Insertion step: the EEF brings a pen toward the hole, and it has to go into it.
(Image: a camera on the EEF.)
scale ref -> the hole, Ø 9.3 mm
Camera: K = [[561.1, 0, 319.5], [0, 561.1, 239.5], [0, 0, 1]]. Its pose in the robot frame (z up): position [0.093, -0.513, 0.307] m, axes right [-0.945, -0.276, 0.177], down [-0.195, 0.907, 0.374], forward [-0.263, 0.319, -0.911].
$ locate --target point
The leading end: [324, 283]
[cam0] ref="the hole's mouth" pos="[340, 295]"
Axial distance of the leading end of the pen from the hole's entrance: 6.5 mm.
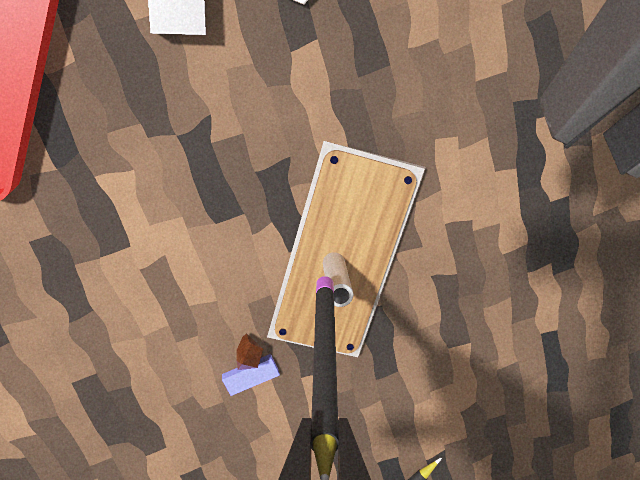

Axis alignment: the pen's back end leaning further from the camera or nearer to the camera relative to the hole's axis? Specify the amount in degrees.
nearer, 1°
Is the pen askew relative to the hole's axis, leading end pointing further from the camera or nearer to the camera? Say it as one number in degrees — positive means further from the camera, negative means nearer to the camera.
1
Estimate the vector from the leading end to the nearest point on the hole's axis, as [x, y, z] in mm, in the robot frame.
[-11.2, 7.6, 1.4]
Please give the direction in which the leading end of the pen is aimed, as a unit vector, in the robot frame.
[-0.19, -0.01, -0.98]
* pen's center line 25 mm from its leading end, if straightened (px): [328, 305]
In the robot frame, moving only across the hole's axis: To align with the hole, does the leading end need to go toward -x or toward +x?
-x
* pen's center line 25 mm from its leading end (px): [324, 305]
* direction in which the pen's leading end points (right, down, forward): [0.01, -0.34, 0.94]
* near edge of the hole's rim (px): [339, 288]
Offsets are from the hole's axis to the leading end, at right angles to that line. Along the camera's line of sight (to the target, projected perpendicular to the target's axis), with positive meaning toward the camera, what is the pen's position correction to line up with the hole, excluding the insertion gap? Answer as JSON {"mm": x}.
{"mm": -11.8}
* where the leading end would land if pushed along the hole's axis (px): [324, 278]
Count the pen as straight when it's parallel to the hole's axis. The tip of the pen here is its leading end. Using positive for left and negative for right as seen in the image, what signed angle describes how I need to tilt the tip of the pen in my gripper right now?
4°
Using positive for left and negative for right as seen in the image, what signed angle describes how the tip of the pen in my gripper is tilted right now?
-4°
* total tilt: 4°
